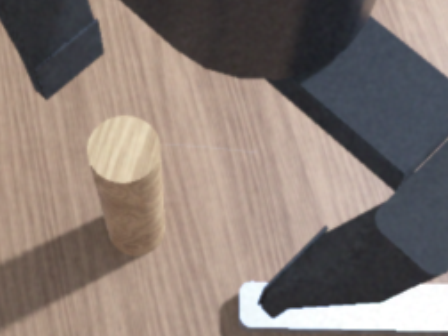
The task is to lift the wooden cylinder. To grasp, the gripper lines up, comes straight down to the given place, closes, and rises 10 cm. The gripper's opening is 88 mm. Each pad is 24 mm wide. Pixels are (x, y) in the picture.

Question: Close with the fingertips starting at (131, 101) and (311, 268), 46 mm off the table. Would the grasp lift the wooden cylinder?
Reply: No
